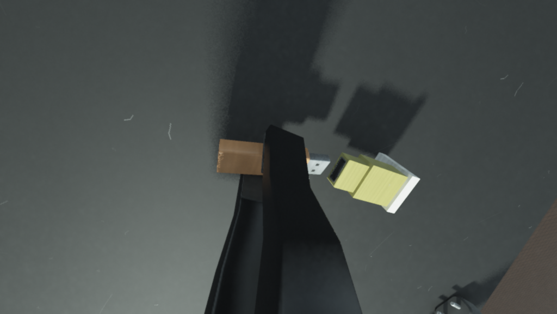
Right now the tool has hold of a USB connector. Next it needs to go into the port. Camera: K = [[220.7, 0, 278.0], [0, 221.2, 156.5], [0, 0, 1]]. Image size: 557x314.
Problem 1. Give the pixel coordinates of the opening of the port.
(337, 169)
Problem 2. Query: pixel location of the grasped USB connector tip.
(324, 164)
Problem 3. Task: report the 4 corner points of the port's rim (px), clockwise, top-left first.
(341, 157), (345, 161), (333, 181), (330, 176)
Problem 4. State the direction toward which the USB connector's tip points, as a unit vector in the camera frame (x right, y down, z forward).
[0.96, 0.08, 0.28]
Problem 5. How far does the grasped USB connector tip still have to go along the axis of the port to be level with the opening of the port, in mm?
8.6 mm
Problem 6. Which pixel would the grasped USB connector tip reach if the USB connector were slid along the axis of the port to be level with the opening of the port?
(337, 169)
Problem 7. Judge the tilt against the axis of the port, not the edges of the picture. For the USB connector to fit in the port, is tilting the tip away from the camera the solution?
Yes
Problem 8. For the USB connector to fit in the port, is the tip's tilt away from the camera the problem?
No
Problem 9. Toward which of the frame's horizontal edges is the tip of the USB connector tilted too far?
Toward the top edge
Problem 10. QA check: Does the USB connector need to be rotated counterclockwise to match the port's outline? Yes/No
Yes
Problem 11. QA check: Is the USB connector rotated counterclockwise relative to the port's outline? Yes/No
No
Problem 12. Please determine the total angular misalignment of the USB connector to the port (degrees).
12 degrees
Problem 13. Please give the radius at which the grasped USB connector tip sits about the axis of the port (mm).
0.2 mm
